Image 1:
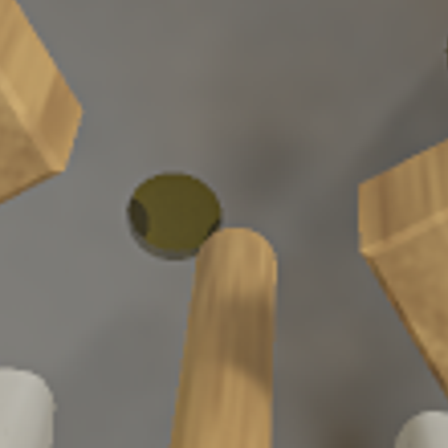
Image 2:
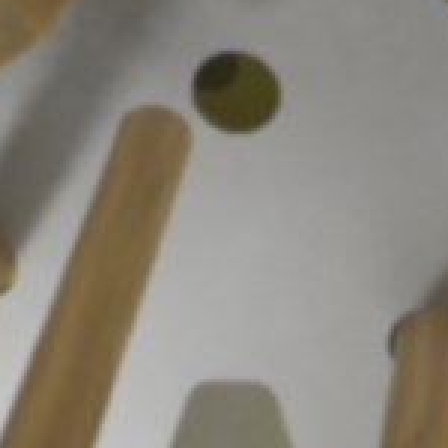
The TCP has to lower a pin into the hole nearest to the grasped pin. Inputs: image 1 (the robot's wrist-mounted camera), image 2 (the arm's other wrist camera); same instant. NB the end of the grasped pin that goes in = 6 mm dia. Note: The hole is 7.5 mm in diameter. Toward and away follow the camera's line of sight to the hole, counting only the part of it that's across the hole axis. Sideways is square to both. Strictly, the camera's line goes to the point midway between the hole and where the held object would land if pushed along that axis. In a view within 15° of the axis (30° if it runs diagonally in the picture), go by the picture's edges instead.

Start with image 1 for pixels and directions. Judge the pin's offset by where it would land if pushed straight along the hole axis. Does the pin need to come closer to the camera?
No.
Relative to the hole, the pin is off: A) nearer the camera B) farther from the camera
A
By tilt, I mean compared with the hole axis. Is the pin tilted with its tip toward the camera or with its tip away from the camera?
It's tilted 5° with its tip away from the camera.
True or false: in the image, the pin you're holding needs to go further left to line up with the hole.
True
